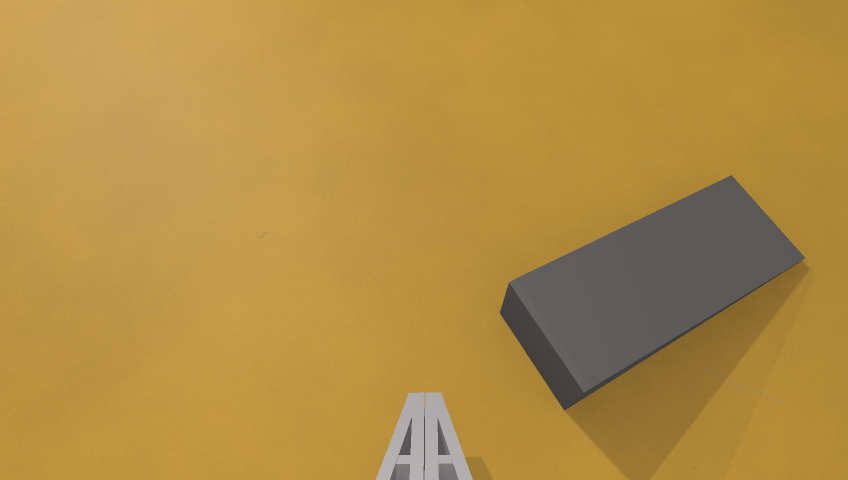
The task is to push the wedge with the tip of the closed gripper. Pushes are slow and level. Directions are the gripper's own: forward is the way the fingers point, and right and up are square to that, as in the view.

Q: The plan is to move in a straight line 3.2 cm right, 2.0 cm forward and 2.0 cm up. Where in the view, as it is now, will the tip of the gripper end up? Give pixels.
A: [552, 296]

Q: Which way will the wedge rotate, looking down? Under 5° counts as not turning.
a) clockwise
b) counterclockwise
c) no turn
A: a
